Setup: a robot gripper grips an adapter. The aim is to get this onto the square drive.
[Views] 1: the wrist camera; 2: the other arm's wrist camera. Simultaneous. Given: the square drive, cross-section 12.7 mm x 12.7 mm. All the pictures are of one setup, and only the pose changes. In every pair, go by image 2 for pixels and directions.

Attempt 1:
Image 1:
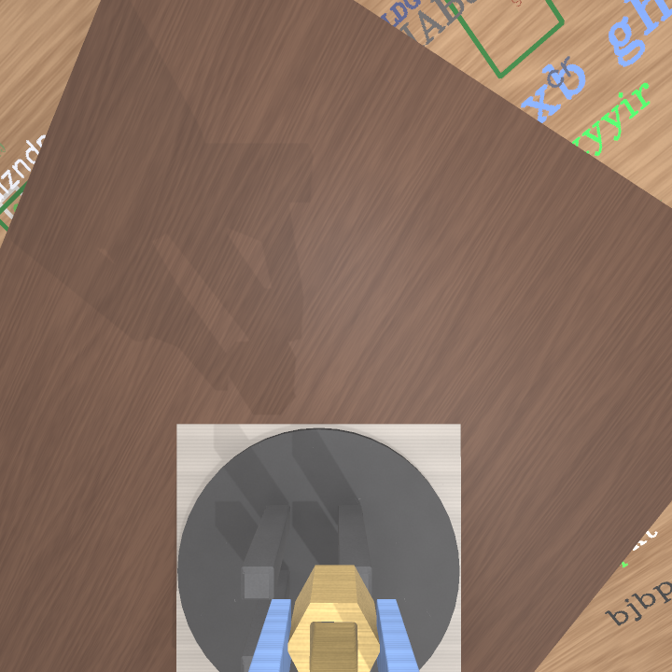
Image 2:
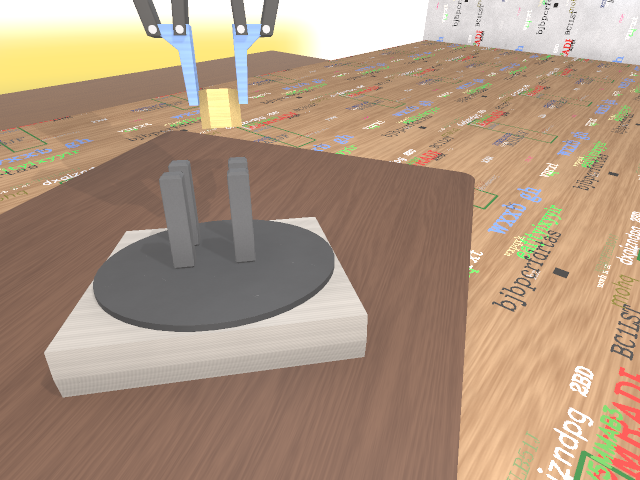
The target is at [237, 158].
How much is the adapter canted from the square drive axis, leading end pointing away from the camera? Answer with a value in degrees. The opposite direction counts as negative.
-7.1
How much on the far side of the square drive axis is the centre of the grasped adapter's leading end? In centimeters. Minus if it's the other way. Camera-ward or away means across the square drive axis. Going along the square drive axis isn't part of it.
0.75
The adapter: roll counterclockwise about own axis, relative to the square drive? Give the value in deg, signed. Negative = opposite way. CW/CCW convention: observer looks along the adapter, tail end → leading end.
0.0
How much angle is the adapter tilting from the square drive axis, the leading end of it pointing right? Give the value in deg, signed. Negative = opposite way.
0.7
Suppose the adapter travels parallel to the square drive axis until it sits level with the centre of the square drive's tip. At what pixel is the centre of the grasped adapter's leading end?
[225, 157]

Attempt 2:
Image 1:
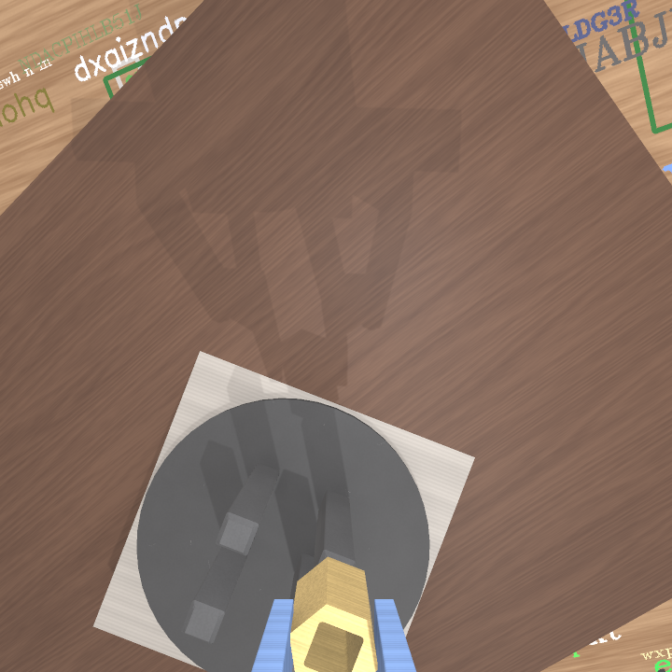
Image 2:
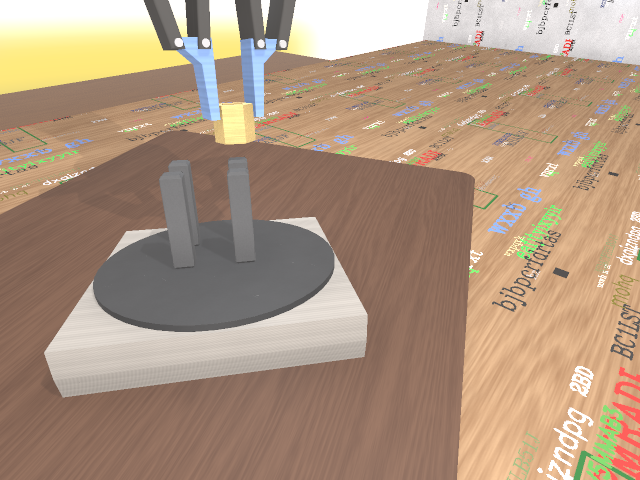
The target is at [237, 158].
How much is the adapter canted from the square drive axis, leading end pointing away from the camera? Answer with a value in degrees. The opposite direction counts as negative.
-0.2
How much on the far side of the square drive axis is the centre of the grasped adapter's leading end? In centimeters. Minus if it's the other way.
0.00
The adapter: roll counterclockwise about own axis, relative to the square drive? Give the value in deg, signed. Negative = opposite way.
0.0
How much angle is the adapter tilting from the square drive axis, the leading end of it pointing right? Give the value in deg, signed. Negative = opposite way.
0.1
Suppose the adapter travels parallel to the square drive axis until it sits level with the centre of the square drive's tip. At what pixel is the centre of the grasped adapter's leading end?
[237, 158]

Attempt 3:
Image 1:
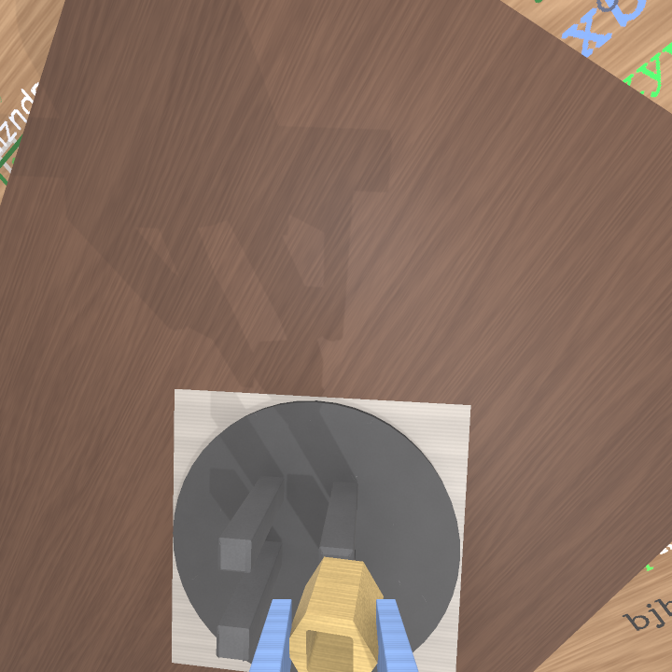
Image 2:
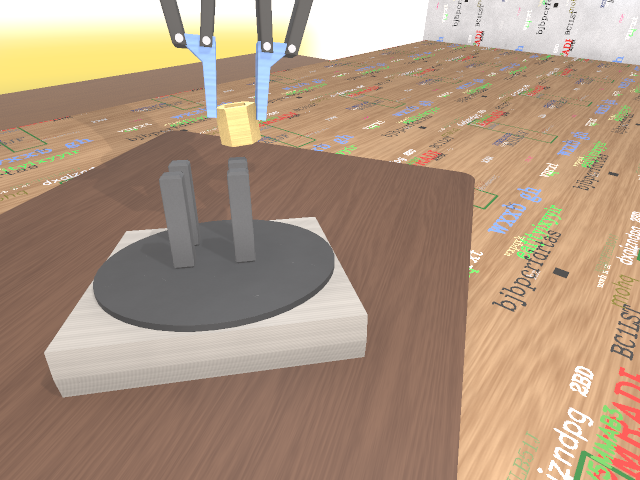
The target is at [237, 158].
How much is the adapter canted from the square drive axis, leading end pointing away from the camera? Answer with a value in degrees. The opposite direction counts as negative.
3.7
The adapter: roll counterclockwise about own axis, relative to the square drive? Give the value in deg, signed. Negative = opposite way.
2.2
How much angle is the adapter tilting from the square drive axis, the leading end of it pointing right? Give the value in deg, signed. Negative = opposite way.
5.7
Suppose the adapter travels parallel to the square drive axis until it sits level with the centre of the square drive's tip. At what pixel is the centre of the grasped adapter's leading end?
[243, 158]

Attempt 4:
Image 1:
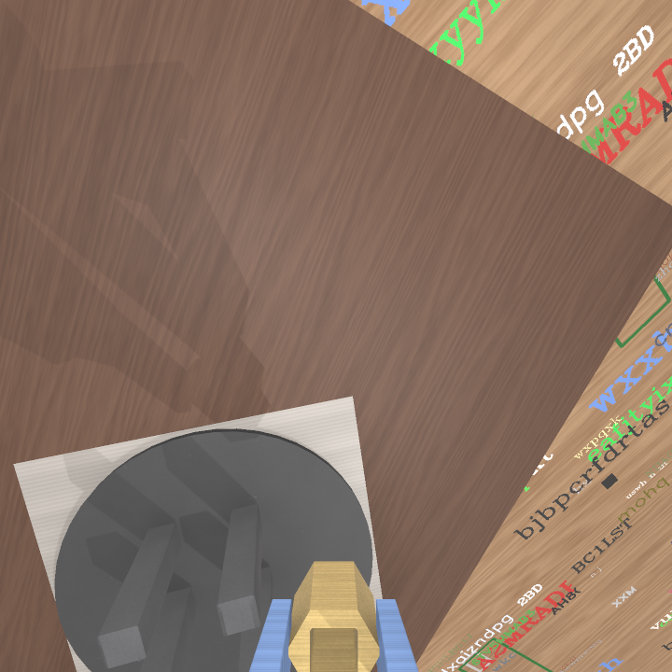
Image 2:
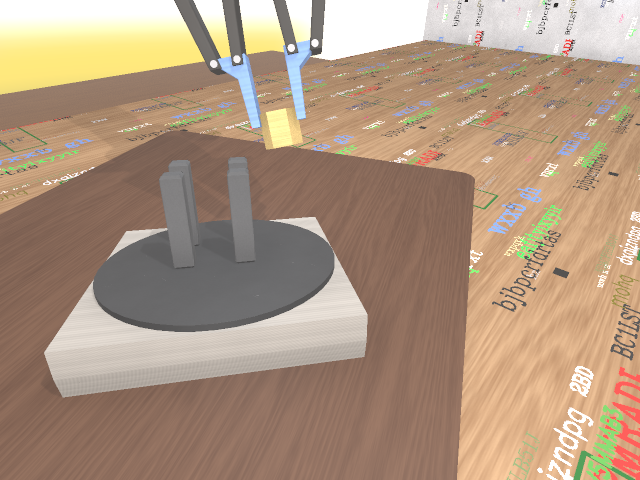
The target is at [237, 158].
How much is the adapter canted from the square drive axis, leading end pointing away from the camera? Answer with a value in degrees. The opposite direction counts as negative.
-9.1
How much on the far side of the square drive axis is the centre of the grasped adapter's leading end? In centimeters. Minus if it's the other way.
0.64
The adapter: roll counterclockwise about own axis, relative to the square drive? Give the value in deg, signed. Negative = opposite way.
-9.3
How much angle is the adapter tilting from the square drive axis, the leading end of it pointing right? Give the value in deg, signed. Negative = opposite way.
8.6
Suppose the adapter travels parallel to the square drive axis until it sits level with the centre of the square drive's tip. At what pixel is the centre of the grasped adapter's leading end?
[284, 154]

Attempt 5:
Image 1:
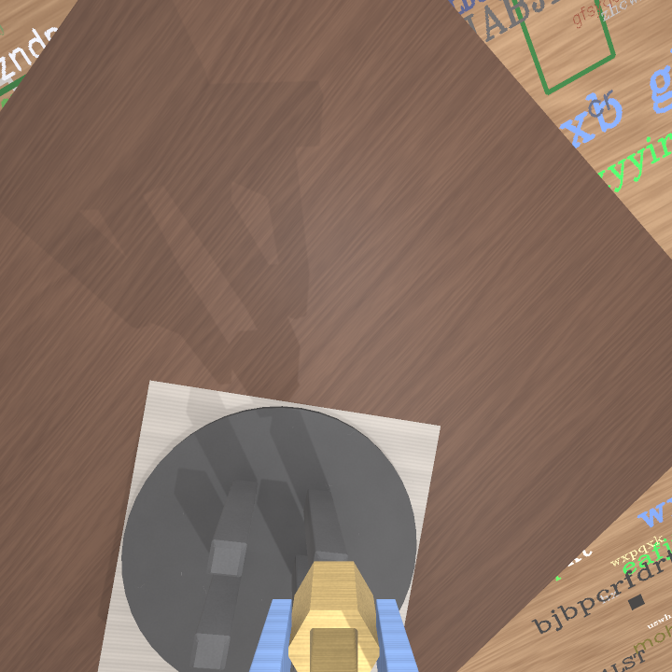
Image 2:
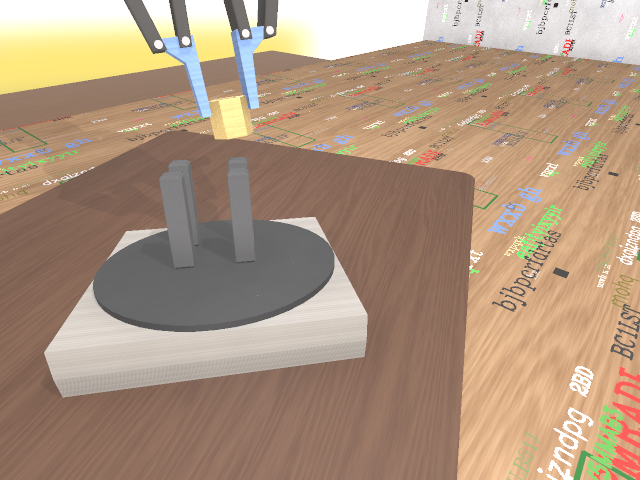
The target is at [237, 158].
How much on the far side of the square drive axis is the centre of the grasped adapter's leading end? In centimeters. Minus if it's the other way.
0.17
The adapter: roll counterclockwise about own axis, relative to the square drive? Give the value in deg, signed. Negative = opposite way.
10.2
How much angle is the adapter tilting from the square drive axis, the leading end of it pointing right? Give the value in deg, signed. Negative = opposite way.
7.0
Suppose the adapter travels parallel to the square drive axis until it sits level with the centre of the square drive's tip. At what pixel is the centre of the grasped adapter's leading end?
[236, 158]

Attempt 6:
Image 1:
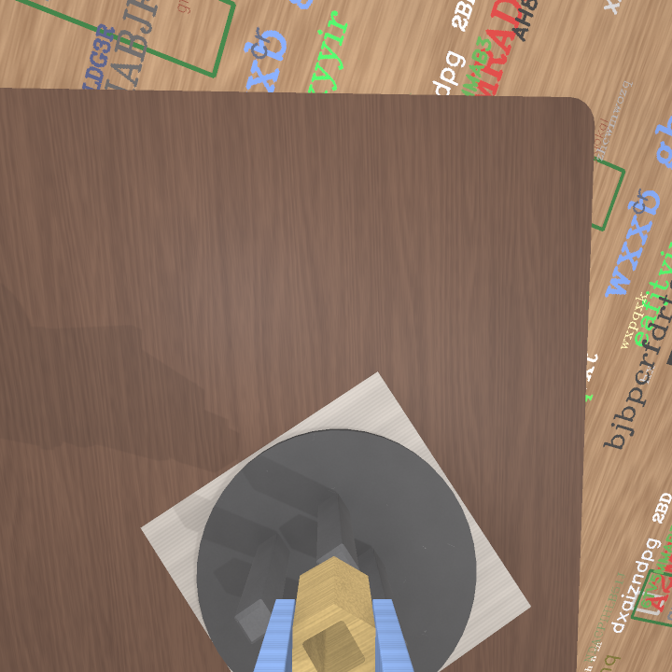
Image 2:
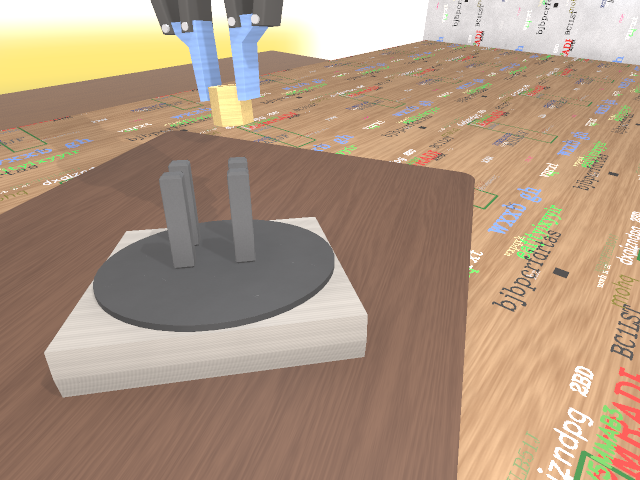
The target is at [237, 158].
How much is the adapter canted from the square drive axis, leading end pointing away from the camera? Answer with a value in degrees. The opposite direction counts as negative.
1.2
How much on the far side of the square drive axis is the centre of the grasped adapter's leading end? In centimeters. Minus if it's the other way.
0.40
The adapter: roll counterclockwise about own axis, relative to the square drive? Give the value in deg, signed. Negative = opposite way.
-3.3
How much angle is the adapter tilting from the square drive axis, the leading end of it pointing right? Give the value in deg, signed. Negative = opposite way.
2.7
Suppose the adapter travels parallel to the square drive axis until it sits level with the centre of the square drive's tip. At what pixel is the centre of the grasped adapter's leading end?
[237, 157]
